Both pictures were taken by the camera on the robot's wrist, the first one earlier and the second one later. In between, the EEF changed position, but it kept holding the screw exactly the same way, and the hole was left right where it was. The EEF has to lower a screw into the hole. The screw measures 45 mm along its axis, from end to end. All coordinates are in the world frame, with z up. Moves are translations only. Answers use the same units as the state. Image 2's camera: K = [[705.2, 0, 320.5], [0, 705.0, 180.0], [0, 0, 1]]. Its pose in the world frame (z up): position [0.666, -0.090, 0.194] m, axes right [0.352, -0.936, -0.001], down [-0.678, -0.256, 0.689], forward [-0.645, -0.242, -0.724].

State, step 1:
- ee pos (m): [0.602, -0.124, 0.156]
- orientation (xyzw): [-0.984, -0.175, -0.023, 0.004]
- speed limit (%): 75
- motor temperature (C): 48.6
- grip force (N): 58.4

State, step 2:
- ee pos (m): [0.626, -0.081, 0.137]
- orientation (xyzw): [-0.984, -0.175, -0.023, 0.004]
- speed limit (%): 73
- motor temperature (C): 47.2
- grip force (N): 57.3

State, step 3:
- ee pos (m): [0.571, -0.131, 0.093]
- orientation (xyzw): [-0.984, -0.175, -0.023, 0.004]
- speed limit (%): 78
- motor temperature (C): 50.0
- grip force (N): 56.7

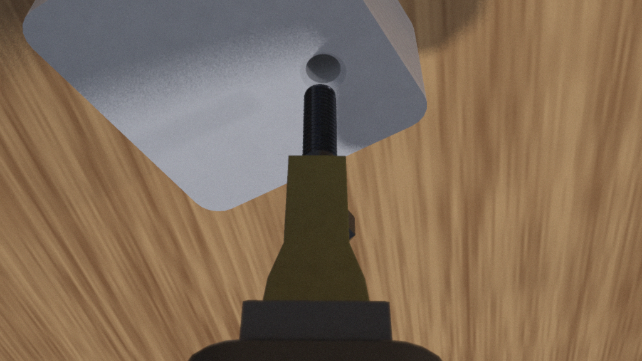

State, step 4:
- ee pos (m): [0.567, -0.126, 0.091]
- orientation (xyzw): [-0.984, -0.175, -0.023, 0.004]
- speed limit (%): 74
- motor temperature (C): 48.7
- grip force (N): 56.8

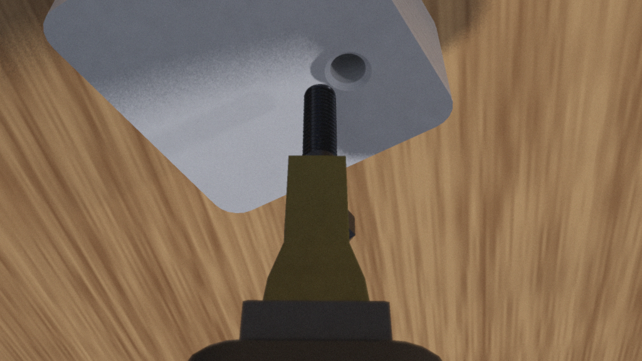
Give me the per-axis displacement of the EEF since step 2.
[-0.059, -0.045, -0.046]
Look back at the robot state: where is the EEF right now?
[0.567, -0.126, 0.091]
